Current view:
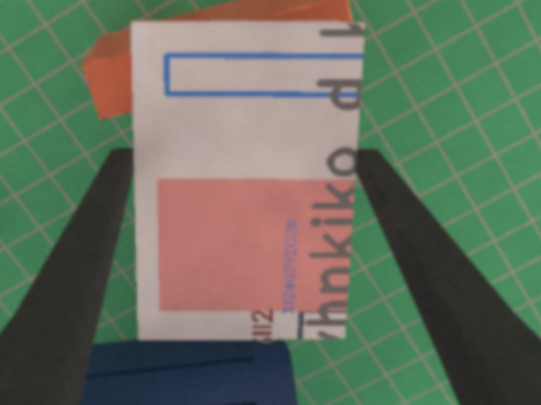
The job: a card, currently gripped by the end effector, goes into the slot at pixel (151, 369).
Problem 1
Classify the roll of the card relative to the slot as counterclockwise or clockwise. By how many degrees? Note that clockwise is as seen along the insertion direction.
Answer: 1 degree counterclockwise

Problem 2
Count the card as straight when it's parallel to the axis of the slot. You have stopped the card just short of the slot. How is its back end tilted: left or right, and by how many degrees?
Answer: Right, 8°

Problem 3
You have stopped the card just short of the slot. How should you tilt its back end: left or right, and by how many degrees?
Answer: Left, 8°

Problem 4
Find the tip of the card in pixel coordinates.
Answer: [241, 338]

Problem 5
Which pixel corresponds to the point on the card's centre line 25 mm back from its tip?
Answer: [243, 254]

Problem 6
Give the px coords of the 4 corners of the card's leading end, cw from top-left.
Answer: [143, 337], [338, 337], [339, 339], [143, 340]

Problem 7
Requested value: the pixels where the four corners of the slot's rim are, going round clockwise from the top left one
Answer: [53, 377], [249, 356], [250, 361], [52, 382]

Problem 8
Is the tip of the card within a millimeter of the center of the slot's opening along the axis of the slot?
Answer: no

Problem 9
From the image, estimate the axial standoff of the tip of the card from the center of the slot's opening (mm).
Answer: 6

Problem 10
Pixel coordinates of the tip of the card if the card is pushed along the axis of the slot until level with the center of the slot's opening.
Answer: [244, 358]
